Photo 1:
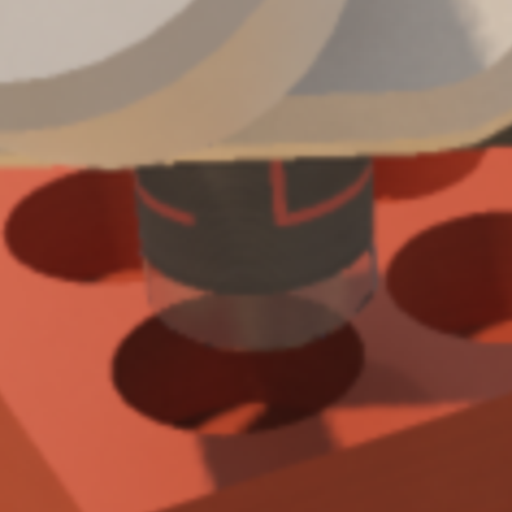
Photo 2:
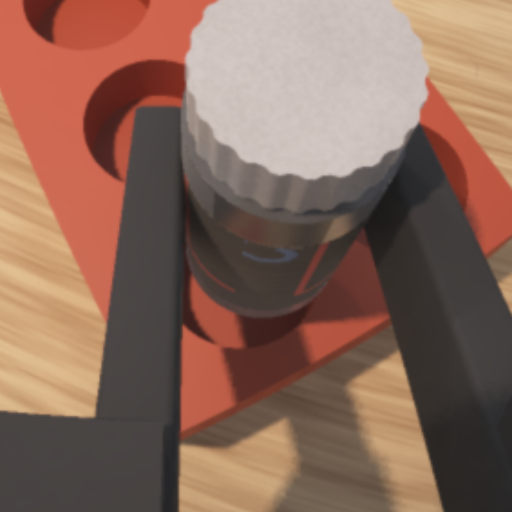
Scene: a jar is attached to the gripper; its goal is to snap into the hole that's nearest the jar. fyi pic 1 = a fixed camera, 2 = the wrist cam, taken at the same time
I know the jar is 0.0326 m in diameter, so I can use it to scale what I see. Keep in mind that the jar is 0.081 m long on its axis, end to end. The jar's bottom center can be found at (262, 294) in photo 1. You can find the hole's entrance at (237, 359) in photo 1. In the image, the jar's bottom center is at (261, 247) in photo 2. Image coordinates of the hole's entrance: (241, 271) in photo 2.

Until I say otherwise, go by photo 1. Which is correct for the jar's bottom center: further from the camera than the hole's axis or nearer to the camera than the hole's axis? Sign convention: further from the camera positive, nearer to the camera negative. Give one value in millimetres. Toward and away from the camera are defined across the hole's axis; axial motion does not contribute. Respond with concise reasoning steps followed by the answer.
Photo 1: bottom at (262, 294), hole at (237, 359)
Photo 2: bottom at (261, 247), hole at (241, 271)
Let g be the gap along the axis, d the offset away from photo 1's camera, and s the offset to the right in photo 1
s ≈ 4.3 mm
In photo 1 it looks 8.8 mm out along the axis: 0.83 g + 0.56 d = 8.8
In photo 2 it looks 6.1 mm out along the axis: 0.26 g + 0.92 d + 0.3 s = 6.1
Solving: g = 8.7 mm, d = 2.8 mm
Answer: 2.8

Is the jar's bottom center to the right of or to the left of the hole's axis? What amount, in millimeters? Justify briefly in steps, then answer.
Bottom at (262, 294), hole at (237, 359)
Gap along the axis ≈ 8.9 mm
Pushed straight in, it lands at (266, 346)
Its miss has a component of 30.5 px to the right
Scale that way ≈ 7.06 px/mm
Offset = 30.5 / 7.06 = 4.3 mm
Answer: Right, 4.3 mm
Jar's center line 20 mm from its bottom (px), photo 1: (252, 171)
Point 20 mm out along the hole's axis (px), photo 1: (226, 239)
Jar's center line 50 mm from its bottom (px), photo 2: (285, 160)
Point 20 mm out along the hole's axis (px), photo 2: (246, 247)
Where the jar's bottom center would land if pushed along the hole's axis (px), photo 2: (258, 258)

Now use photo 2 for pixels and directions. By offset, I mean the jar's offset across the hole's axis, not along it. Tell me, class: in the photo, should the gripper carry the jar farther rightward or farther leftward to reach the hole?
It should carry it farther leftward.
